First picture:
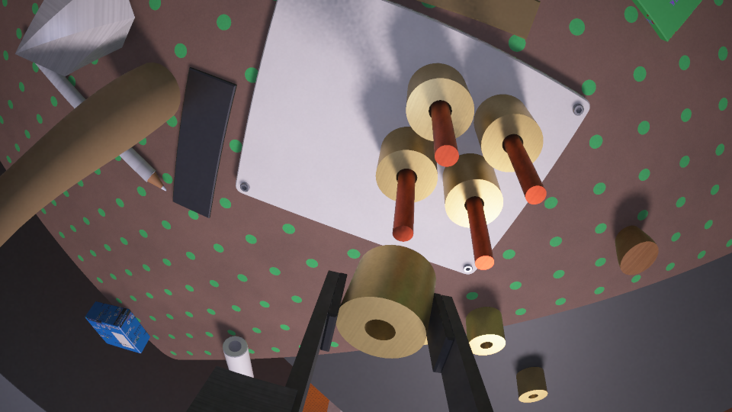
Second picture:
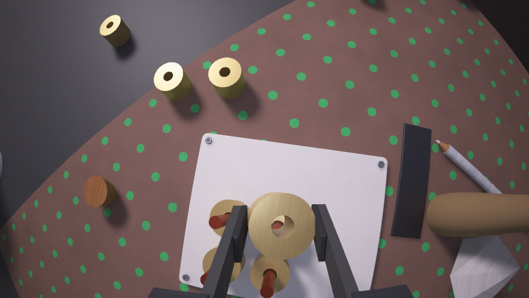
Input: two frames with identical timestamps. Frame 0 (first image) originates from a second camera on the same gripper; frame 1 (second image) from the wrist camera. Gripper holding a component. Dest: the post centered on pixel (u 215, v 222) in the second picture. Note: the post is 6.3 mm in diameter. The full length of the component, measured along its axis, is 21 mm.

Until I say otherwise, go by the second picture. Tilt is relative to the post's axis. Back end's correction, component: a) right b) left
b
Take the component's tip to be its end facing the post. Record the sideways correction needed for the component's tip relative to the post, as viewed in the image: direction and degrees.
Right, 9°
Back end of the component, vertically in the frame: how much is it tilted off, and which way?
4°, down
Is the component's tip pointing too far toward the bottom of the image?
No
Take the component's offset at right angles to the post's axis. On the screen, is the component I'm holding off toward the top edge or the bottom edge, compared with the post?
top
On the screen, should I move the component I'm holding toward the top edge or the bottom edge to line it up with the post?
bottom
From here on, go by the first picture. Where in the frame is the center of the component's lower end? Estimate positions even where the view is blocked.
(396, 276)
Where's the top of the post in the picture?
(484, 262)
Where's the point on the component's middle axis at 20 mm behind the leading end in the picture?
(380, 327)
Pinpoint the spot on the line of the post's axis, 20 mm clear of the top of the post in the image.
(491, 312)
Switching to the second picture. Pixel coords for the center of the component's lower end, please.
(275, 219)
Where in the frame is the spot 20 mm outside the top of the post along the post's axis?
(202, 225)
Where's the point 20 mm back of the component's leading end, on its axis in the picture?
(282, 226)
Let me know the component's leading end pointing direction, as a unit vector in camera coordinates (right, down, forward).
[-0.08, 0.16, 0.98]
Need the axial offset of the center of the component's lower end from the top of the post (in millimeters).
11 mm
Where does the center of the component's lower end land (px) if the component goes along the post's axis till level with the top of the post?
(275, 218)
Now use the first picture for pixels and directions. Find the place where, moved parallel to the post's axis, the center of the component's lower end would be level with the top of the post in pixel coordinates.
(398, 250)
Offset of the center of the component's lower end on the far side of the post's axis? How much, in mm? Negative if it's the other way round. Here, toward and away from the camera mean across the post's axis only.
-8
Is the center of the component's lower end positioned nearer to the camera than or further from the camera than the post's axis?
Nearer
